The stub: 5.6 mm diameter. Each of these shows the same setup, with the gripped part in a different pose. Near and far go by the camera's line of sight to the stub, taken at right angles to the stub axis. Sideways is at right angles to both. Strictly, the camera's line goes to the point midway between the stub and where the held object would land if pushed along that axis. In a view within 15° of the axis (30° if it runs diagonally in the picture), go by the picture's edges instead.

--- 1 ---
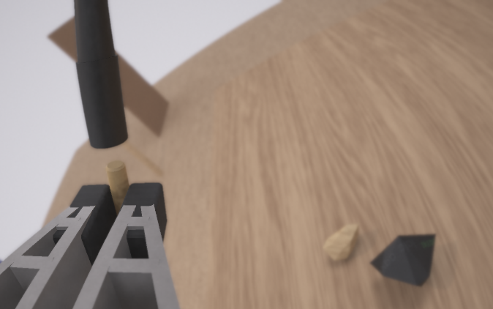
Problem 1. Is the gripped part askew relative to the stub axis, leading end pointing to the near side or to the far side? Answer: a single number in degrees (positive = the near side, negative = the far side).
2.9
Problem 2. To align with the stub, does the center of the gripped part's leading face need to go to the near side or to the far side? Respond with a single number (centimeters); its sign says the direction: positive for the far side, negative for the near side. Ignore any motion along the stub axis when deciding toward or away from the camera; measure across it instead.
-0.13

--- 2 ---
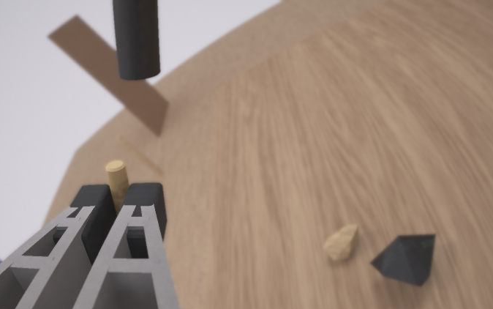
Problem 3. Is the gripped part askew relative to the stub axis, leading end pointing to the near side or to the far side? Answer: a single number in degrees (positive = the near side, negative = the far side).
-3.3
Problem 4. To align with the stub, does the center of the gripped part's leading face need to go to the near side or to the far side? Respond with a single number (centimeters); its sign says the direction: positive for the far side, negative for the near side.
-0.27

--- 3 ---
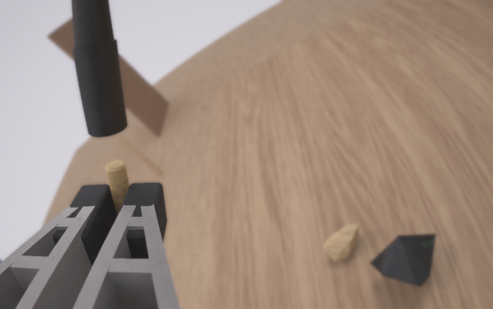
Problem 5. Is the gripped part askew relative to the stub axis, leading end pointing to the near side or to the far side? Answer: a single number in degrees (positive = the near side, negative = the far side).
0.0
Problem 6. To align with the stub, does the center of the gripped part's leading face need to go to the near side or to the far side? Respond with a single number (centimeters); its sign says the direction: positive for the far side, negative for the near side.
0.00

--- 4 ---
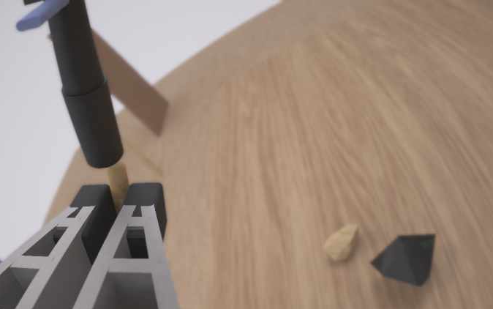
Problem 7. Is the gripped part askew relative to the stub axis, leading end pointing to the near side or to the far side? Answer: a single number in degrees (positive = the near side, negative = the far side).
-15.3
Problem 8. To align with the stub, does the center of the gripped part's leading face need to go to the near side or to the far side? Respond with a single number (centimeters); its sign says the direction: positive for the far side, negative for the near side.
0.04

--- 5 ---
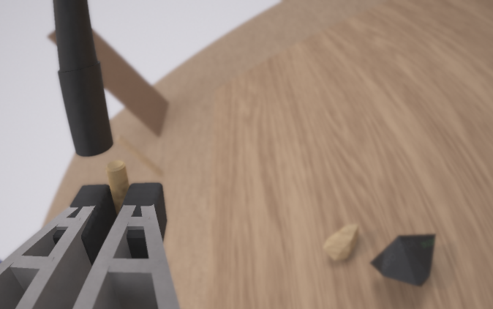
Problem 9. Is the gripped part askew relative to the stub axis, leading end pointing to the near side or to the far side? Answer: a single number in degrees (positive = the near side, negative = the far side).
0.0

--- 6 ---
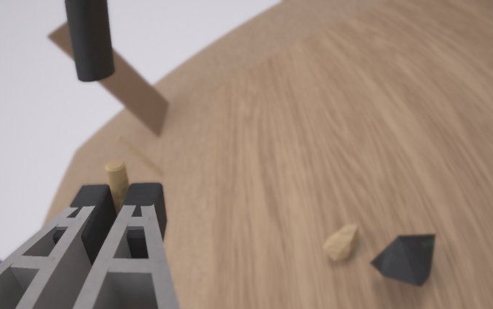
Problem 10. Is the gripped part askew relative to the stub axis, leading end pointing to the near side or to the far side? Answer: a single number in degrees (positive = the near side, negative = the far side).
-8.5
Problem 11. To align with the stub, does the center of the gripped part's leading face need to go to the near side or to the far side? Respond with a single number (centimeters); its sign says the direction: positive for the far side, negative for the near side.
-1.06
